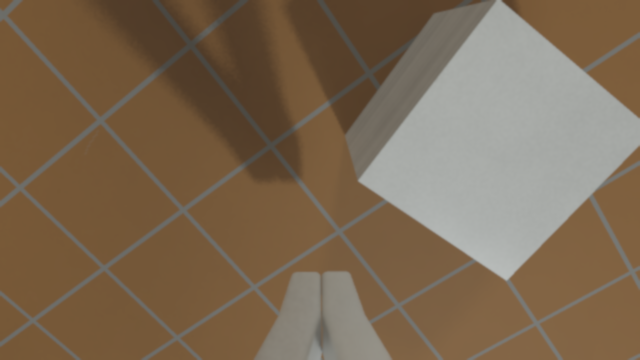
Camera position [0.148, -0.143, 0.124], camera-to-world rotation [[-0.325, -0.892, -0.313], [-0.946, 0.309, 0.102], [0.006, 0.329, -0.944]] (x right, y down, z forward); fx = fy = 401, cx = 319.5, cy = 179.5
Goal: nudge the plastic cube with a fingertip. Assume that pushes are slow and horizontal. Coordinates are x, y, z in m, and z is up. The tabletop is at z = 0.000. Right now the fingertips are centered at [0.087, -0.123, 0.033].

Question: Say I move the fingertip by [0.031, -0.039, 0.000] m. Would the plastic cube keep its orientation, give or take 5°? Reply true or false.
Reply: false

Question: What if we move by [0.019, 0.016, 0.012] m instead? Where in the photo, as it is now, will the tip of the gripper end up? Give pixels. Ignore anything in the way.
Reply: [229, 277]
